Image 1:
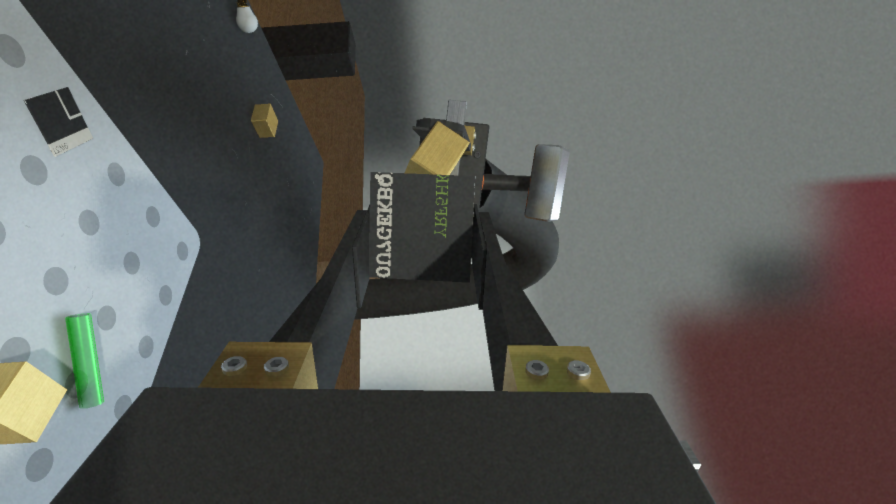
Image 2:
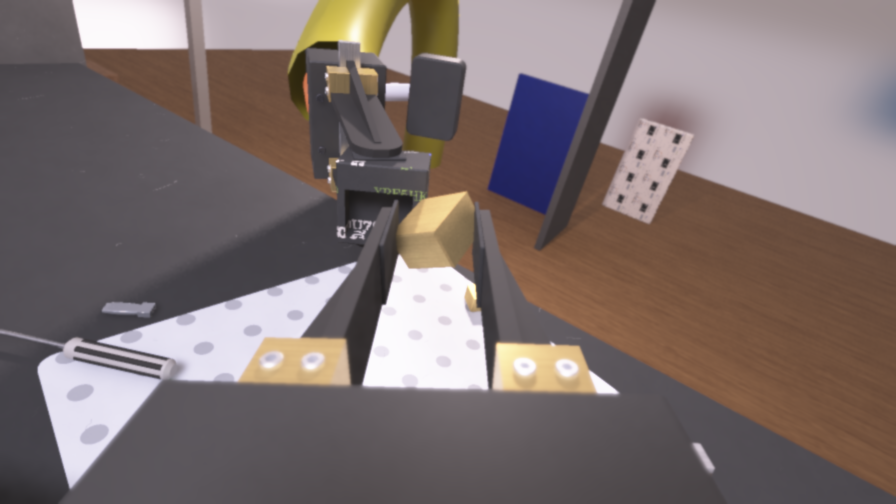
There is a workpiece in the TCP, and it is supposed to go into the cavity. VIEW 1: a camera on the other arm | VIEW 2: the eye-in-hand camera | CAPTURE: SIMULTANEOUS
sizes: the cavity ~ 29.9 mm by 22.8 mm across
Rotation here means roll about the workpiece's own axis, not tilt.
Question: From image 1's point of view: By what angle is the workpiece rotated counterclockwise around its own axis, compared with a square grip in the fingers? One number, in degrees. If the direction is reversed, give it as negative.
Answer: -30
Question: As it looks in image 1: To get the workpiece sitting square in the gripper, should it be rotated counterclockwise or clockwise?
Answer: counterclockwise
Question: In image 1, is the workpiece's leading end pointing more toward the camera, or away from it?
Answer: toward
